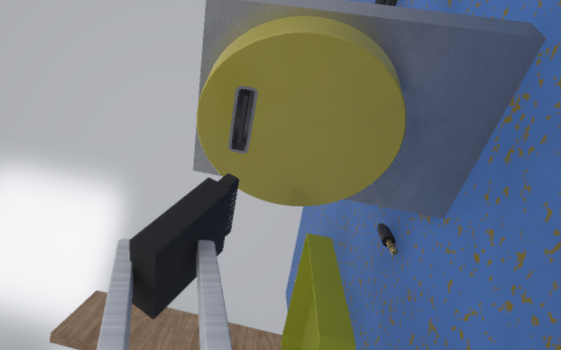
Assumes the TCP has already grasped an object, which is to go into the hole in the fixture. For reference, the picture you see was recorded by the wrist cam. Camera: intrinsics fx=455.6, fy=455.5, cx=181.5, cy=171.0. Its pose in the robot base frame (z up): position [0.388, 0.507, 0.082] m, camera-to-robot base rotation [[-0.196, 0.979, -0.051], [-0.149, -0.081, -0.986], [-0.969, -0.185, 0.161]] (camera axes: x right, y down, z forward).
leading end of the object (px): x=229, y=203
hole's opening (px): x=242, y=121
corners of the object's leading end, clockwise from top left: x=227, y=171, x=239, y=178, x=231, y=232, x=219, y=226
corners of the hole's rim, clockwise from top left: x=239, y=88, x=255, y=90, x=245, y=151, x=230, y=148
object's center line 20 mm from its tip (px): x=195, y=233
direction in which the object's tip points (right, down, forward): [0.63, -0.46, 0.63]
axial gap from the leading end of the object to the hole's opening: 27.0 mm
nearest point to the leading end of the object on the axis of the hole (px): x=231, y=162
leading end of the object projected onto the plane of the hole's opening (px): x=240, y=160
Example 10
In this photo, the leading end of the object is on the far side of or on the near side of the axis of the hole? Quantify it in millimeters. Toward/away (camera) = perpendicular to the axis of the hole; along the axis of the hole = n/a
far side, 18.2 mm
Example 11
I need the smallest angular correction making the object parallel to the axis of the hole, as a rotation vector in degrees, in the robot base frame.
[-18, 17, 0]
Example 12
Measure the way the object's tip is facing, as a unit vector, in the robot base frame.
[-0.61, -0.67, -0.42]
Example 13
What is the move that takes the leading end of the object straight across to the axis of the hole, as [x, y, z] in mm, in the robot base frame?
[-13.6, 12.4, 1.5]
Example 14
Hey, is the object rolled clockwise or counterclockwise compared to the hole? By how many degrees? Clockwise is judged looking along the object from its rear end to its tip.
0 degrees
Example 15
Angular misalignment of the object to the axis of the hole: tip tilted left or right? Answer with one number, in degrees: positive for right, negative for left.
+25
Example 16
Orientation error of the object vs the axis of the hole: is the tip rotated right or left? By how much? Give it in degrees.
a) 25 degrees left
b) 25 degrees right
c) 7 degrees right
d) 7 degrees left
b
